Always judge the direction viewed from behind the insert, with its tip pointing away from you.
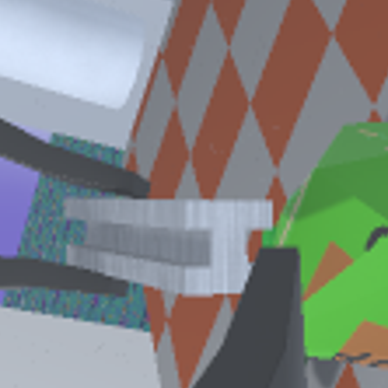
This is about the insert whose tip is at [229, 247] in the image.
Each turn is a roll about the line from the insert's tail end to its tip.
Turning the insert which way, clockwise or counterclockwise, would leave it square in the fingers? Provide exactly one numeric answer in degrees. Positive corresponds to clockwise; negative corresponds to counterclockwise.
-14
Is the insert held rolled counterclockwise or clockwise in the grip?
Clockwise
